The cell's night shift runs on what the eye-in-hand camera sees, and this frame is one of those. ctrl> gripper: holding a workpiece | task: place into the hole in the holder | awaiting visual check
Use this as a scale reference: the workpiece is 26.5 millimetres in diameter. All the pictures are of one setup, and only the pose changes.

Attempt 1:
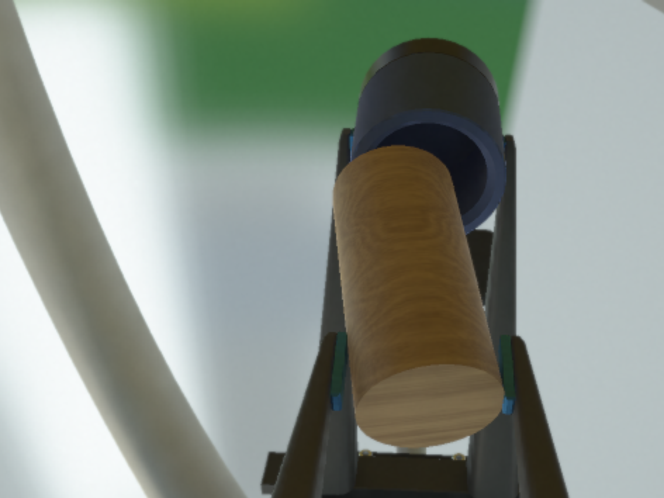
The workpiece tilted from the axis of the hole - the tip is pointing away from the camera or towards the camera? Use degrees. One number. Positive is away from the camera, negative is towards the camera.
-6

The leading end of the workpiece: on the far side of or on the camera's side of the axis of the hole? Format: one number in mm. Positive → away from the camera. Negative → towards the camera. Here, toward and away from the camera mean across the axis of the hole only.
0.5

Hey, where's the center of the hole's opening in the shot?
(427, 181)

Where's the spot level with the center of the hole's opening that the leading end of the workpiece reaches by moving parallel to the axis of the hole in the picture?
(393, 182)

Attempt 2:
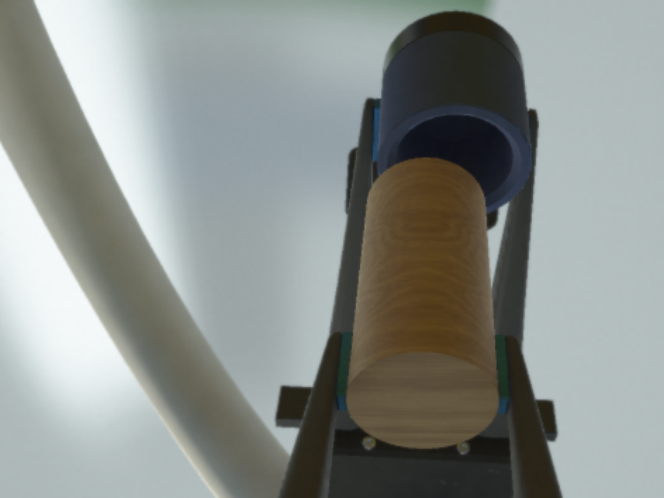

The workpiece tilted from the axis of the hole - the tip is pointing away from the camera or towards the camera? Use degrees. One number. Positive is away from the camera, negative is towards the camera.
10

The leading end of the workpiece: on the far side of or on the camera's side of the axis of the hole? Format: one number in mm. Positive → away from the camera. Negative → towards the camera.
2.8

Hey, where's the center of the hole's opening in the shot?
(454, 167)

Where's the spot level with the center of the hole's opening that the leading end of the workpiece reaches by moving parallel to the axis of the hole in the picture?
(426, 176)

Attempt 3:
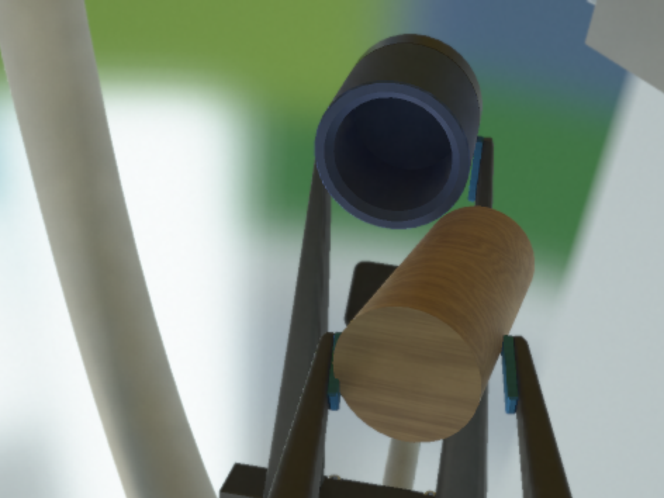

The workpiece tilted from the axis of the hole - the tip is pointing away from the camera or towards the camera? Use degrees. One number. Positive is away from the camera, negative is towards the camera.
8

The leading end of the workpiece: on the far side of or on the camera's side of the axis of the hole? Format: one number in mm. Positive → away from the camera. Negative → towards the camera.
16.8

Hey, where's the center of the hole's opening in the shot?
(391, 160)

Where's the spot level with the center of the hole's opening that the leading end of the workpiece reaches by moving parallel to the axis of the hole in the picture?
(479, 252)

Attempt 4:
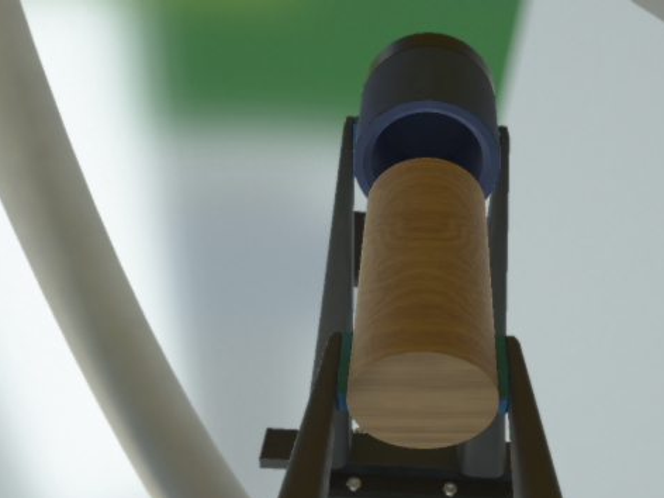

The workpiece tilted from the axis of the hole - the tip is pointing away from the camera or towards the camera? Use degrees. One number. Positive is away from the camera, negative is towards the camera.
0

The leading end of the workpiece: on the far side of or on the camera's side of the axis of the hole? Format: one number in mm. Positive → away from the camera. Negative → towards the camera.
0.0

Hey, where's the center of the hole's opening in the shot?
(426, 167)

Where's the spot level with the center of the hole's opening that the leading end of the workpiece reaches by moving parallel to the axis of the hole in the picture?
(426, 167)

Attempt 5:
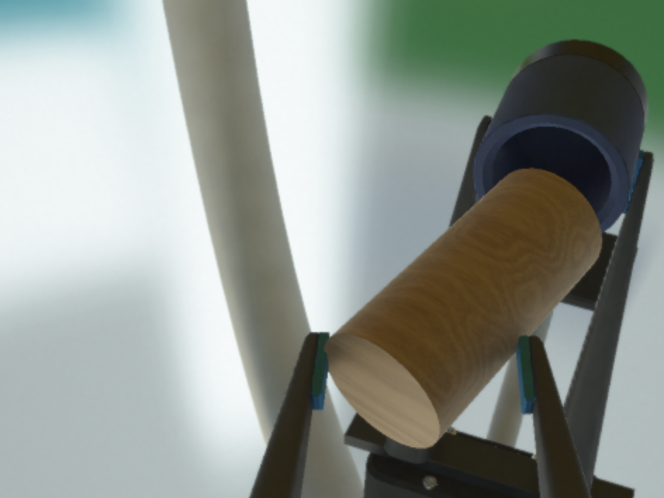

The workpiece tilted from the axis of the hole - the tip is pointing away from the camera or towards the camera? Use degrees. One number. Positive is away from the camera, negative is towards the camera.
-5

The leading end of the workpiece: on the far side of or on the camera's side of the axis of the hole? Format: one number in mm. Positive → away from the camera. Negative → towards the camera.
0.9

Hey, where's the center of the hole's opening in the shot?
(548, 184)

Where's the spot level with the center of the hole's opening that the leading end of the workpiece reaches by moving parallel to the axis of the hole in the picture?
(556, 190)

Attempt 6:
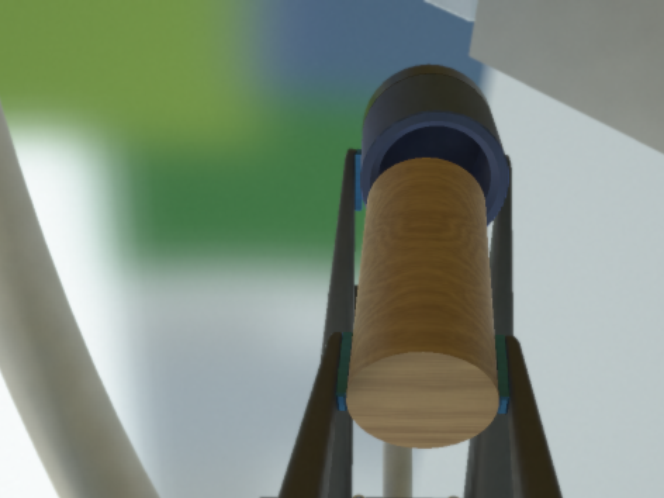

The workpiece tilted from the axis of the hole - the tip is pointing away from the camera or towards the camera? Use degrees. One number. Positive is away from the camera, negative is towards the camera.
-9

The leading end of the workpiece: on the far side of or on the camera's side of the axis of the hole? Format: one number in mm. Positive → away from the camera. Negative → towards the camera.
0.2

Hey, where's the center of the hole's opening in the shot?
(434, 184)

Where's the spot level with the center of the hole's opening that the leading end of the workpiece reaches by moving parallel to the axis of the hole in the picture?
(423, 186)

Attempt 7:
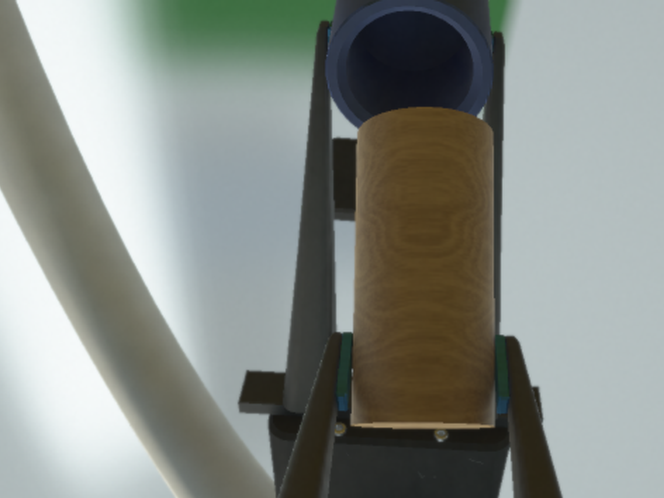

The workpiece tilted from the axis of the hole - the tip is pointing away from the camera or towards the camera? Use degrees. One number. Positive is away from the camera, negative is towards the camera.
-30

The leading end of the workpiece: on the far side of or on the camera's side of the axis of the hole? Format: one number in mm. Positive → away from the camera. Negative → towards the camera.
1.0

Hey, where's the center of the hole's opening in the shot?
(409, 77)

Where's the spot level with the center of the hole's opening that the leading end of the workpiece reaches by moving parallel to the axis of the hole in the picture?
(426, 82)
